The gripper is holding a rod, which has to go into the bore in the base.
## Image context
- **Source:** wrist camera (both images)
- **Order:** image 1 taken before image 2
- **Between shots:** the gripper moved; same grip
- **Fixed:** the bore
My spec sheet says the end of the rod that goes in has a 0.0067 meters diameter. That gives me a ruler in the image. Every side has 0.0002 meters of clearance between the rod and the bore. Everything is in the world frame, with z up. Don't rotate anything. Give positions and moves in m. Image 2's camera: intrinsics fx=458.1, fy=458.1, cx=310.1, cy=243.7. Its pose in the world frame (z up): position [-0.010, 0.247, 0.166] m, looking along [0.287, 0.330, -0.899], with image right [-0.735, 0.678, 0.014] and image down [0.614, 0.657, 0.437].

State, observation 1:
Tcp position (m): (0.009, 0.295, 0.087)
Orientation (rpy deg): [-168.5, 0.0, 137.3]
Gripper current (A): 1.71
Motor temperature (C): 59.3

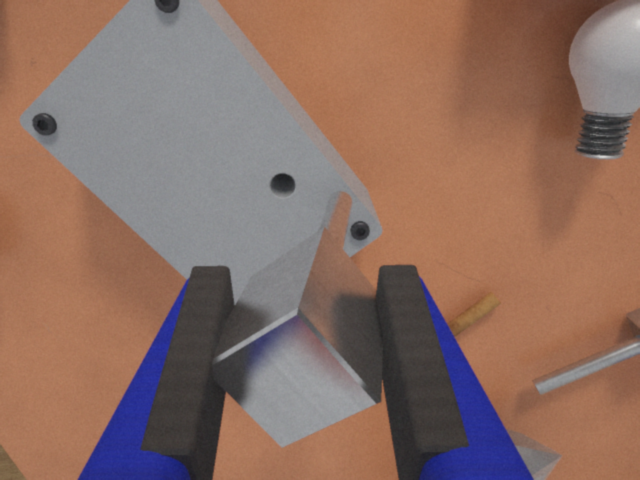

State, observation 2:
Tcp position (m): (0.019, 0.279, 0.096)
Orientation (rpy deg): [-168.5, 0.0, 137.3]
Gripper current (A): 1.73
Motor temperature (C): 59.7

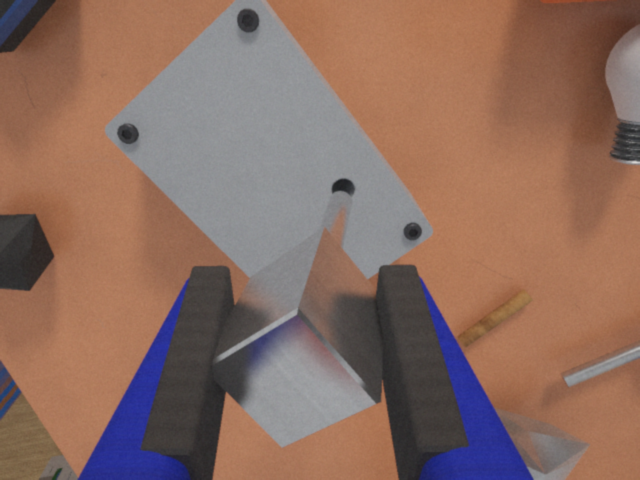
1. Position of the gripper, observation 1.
(0.009, 0.295, 0.087)
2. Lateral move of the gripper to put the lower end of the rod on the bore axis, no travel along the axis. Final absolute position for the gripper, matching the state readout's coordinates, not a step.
(0.018, 0.281, 0.096)
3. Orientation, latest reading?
[-168.5, 0.0, 137.3]
